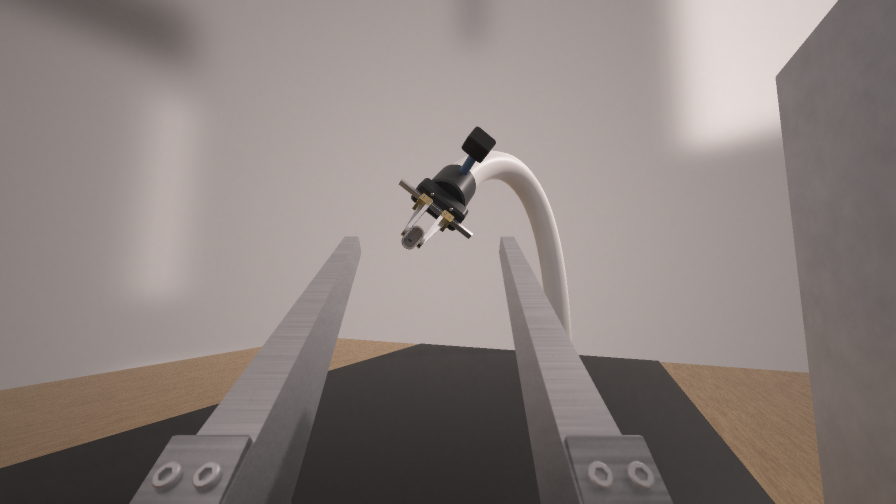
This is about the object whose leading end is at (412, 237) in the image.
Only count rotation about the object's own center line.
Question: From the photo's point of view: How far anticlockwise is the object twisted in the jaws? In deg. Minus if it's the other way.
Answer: -4
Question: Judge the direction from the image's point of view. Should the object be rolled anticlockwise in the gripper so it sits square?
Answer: Yes
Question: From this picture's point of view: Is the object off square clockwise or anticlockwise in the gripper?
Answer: Clockwise
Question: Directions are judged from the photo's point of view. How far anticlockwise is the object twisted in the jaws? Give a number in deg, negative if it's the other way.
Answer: -4
